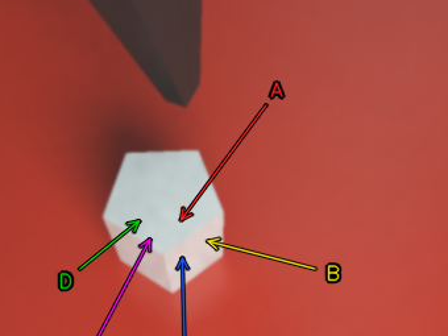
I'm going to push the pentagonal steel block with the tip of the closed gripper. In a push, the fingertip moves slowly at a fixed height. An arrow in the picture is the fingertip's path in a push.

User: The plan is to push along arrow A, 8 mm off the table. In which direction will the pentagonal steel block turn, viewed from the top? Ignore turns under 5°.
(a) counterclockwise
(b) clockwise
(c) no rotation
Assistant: c
